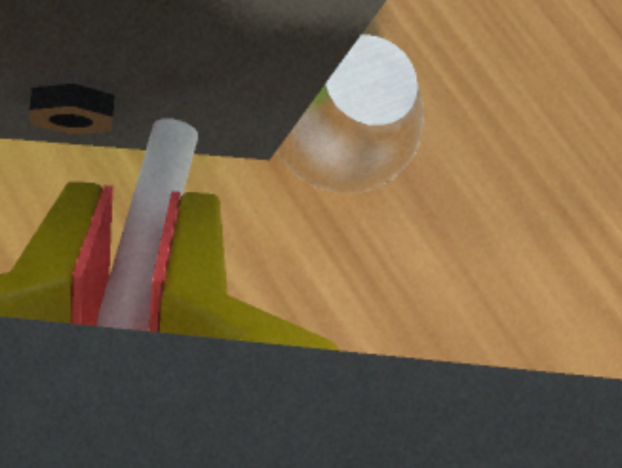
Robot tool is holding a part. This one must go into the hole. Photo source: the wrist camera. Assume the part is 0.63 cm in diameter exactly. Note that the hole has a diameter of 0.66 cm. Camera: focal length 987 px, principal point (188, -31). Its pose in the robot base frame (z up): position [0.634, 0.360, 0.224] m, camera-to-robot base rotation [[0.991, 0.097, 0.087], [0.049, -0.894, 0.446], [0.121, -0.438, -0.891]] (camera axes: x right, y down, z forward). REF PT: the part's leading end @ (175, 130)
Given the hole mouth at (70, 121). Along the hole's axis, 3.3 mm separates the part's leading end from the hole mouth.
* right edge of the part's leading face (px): (198, 136)
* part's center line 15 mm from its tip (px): (147, 232)
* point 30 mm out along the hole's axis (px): (48, 338)
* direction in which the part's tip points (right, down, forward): [0.23, -0.78, 0.59]
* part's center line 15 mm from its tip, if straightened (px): (169, 242)
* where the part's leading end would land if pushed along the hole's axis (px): (177, 107)
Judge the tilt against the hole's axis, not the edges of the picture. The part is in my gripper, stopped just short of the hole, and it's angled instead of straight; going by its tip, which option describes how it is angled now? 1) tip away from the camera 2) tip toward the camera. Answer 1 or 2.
1
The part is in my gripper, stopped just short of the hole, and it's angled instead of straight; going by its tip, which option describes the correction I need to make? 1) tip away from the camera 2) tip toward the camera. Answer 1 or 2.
2
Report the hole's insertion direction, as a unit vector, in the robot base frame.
[0.00, 1.00, 0.00]
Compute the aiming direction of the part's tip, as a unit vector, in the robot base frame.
[0.20, 0.97, -0.16]
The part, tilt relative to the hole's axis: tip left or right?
right
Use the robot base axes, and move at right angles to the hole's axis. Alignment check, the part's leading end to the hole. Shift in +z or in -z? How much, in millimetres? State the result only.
10.1 mm -z
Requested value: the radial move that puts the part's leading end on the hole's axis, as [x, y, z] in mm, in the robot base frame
[-14.5, 0.0, -10.1]
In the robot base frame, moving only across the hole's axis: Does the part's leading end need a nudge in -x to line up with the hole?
yes
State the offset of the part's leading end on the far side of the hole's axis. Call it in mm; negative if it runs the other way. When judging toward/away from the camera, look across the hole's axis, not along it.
-9.6
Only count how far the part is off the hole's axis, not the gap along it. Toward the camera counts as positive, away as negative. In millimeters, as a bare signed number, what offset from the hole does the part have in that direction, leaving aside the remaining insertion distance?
9.6
